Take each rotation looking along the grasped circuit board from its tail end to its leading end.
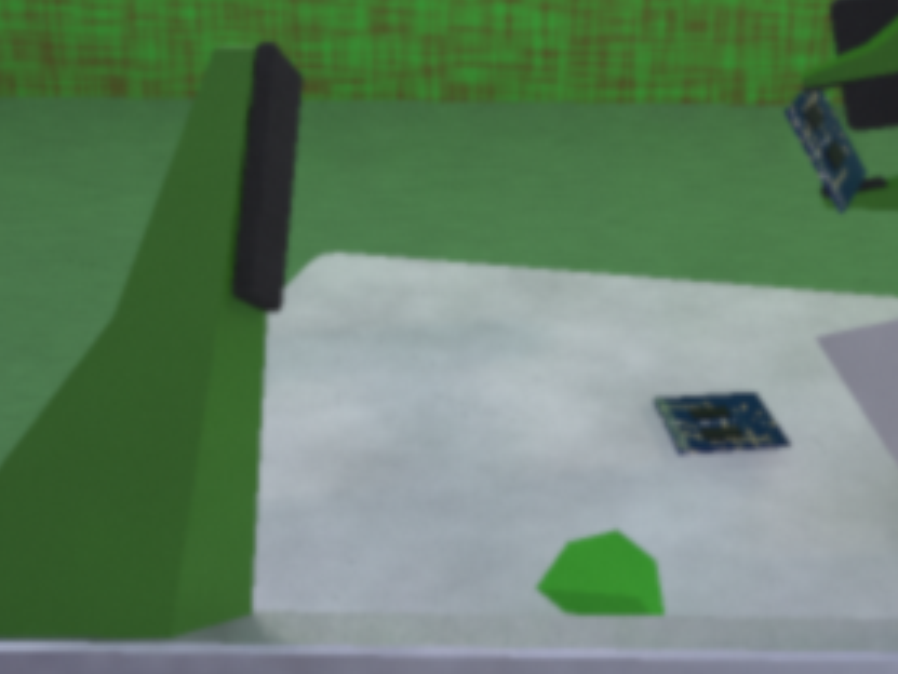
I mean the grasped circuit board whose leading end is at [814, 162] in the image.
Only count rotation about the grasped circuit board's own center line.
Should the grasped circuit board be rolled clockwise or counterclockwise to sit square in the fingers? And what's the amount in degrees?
Counterclockwise, 19°
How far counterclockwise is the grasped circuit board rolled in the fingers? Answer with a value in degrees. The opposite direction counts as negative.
-19
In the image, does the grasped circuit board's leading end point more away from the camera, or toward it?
Toward
